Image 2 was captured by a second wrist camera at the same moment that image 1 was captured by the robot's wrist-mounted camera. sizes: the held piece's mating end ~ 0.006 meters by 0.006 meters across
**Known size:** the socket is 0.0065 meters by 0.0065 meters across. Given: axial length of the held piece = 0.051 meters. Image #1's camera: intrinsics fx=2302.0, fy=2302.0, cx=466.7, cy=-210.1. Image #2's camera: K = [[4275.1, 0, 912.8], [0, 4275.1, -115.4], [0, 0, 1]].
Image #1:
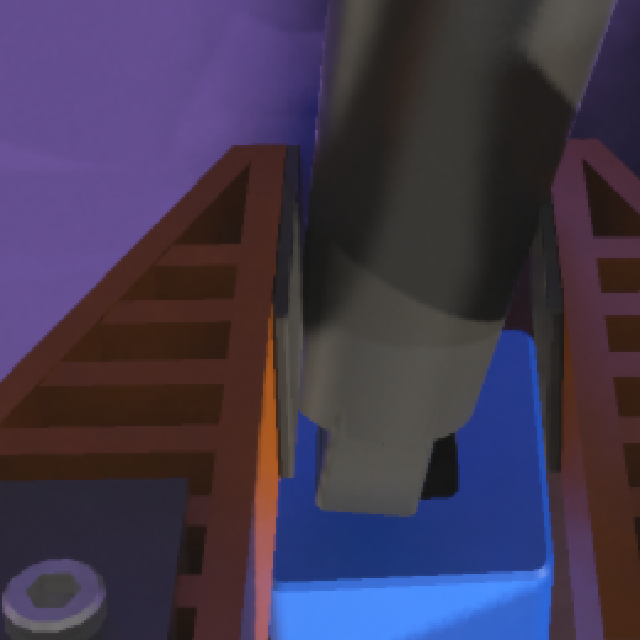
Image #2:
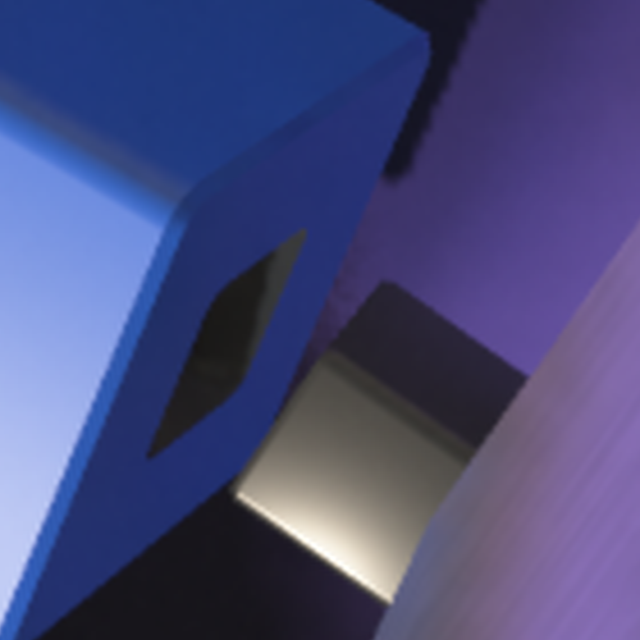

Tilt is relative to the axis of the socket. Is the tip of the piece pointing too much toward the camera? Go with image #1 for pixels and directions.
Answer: Yes
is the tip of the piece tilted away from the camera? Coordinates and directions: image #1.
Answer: no
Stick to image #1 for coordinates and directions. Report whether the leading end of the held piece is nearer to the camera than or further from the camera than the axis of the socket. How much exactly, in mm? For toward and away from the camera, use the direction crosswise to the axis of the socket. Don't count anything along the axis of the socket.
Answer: 3 mm nearer
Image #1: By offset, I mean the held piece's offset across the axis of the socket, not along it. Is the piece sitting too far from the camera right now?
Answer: No
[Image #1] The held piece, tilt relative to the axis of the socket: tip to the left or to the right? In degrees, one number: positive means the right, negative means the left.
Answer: -10
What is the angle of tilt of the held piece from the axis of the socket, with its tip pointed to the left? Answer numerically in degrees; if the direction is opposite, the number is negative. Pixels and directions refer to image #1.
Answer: 10
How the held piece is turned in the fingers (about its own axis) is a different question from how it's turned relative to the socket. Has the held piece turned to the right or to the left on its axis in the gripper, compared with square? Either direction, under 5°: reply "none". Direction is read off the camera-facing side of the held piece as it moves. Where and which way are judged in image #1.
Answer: none
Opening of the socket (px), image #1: x=404, y=451
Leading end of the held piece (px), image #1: x=365, y=472
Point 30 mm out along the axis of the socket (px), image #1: x=396, y=148
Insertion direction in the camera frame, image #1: [-0.01, 0.72, 0.69]
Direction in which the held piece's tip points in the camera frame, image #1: [-0.16, 0.80, 0.58]
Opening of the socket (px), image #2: x=227, y=342
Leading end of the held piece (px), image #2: x=306, y=383
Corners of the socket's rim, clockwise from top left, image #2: x=214, y=292, x=313, y=220, x=240, y=390, x=140, y=468
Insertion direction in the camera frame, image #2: [-0.86, -0.48, 0.16]
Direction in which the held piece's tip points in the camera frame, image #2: [-0.82, -0.58, -0.01]
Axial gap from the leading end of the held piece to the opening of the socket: 4 mm
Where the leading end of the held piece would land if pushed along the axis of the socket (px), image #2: x=200, y=320
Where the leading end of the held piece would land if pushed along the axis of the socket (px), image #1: x=367, y=504
